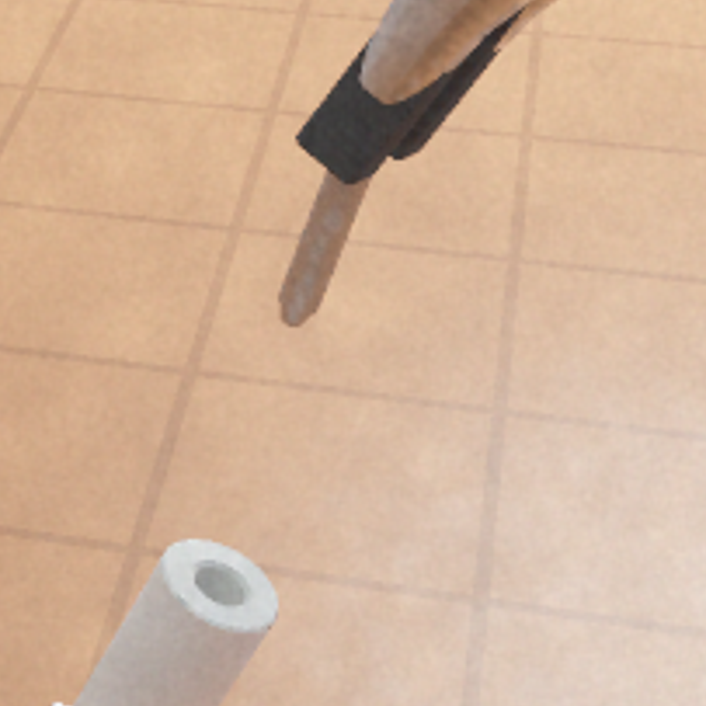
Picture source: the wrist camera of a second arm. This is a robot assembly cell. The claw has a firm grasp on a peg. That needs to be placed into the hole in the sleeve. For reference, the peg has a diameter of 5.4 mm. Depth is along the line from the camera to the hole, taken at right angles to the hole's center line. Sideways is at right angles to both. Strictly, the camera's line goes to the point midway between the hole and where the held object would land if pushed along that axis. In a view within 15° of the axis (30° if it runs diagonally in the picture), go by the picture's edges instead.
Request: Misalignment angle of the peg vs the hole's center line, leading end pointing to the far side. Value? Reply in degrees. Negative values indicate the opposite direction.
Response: 7
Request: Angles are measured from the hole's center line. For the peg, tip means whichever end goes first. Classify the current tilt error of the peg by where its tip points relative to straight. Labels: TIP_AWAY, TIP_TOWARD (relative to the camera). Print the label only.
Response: TIP_AWAY
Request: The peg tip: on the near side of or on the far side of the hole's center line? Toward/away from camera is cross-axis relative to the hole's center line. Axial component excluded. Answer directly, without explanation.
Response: far side
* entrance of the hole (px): (221, 583)
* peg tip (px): (291, 320)
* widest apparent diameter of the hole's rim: 56 px
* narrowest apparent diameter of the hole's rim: 32 px
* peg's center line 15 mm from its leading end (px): (328, 226)
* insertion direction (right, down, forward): [-0.34, 0.72, 0.60]
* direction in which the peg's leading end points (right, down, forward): [-0.18, 0.73, 0.66]
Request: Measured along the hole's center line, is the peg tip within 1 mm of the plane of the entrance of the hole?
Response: no
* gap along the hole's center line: 20 mm
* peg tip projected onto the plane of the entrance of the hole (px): (224, 432)
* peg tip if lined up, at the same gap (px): (294, 467)
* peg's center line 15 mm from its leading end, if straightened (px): (346, 227)
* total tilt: 10°
